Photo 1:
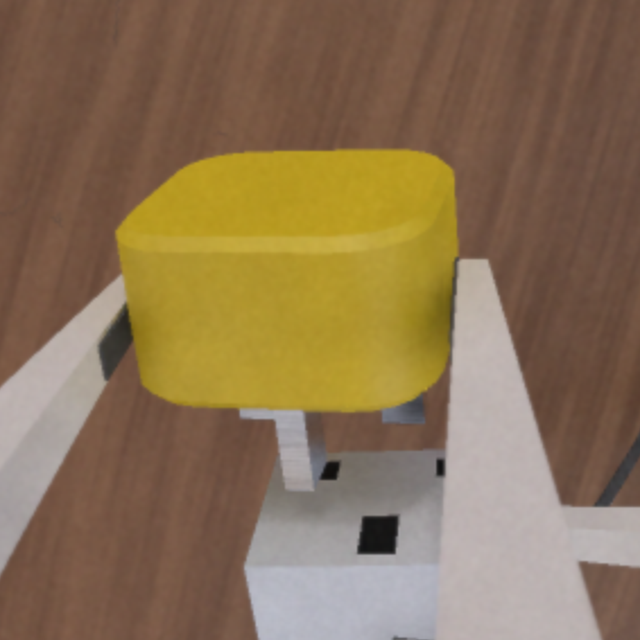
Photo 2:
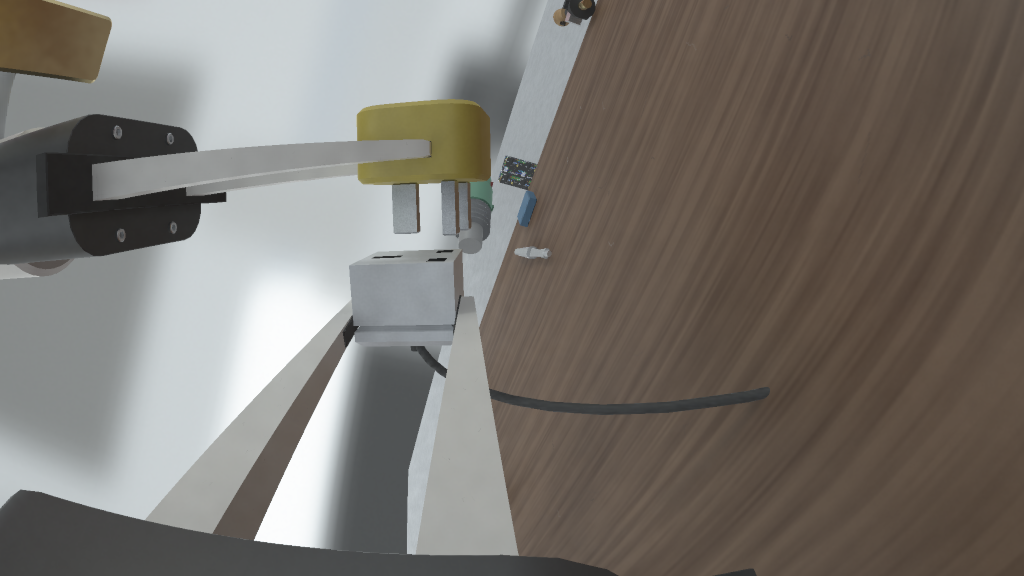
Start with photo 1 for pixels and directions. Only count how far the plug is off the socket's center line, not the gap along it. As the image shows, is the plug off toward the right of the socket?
No

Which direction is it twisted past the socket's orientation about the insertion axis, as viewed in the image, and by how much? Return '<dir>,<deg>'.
clockwise,6

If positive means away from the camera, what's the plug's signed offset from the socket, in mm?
+6.2 mm

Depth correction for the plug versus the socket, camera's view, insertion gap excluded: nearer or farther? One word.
nearer

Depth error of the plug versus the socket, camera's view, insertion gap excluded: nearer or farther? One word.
farther
